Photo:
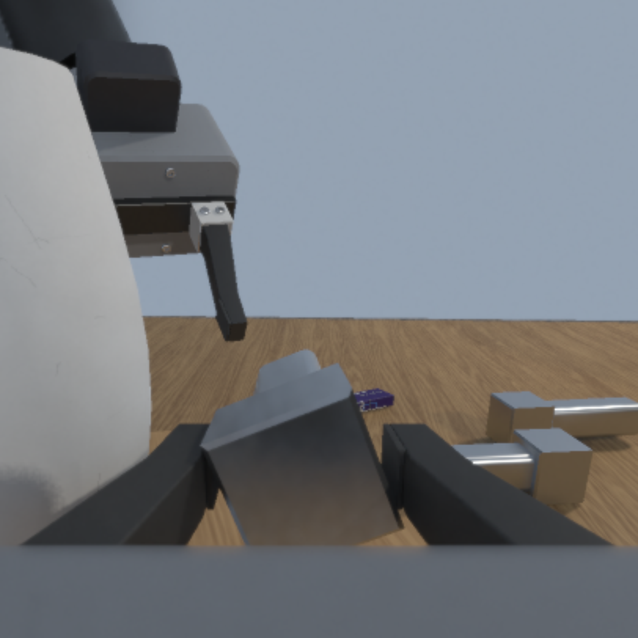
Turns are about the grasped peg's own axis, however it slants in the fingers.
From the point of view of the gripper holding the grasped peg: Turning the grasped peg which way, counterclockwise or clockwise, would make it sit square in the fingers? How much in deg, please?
22° clockwise
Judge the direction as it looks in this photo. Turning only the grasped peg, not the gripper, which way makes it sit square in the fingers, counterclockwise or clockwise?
Clockwise
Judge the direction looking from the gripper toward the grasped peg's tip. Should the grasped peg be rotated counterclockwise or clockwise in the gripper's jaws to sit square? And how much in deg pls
22° clockwise
